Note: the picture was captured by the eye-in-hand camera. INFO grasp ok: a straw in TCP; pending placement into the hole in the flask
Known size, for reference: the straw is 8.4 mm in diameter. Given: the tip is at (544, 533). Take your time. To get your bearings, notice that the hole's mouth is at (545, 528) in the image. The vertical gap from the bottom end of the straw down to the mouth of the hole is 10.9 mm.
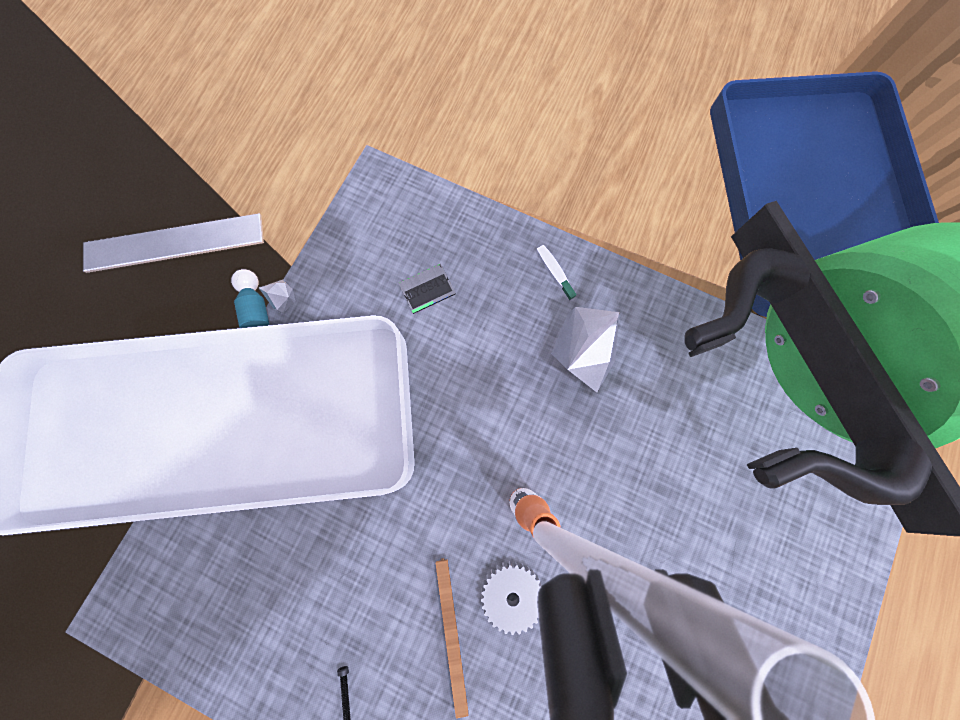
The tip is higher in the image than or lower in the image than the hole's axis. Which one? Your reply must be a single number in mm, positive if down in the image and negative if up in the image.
0

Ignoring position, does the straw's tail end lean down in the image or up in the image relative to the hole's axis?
up

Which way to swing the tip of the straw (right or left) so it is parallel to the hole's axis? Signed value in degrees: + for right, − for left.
0
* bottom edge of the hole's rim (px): (546, 540)
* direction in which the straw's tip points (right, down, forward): [-0.01, 0.28, 0.96]
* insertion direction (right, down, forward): [0.00, 0.20, 0.98]
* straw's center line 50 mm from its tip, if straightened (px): (571, 568)
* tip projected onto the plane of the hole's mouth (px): (540, 528)
